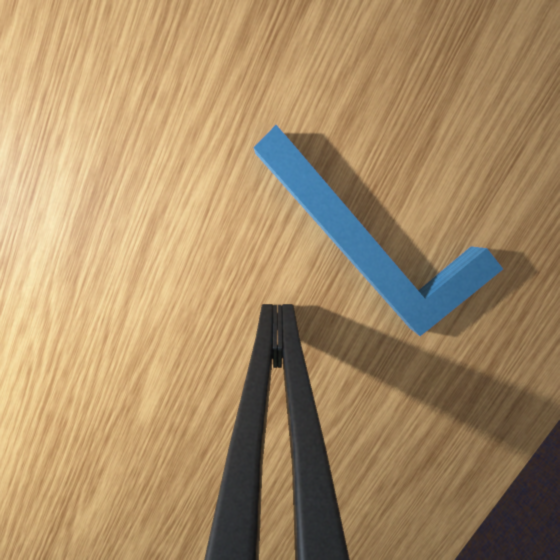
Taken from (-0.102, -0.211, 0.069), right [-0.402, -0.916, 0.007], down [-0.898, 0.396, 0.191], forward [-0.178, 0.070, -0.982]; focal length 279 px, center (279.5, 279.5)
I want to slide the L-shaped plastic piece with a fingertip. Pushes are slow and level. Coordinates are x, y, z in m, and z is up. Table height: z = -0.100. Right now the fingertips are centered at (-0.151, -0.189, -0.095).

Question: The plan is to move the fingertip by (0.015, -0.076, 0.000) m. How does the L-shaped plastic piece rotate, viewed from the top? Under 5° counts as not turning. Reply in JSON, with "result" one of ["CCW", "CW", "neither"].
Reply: {"result": "neither"}

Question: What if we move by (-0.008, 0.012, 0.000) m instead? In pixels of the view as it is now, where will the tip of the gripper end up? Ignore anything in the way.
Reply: (265, 333)

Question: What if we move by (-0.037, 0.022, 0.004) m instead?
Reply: (269, 381)
